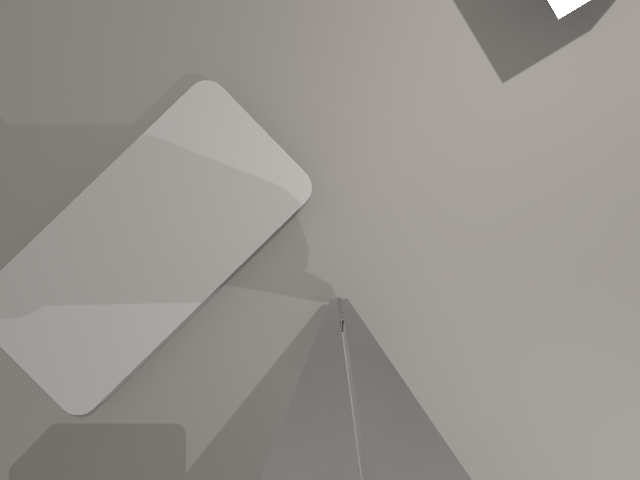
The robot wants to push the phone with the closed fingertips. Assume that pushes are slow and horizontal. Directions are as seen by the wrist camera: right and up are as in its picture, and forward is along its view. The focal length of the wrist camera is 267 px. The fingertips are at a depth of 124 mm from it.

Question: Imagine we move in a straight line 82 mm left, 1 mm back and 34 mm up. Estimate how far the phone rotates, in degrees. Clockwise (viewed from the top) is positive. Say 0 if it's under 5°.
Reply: -13
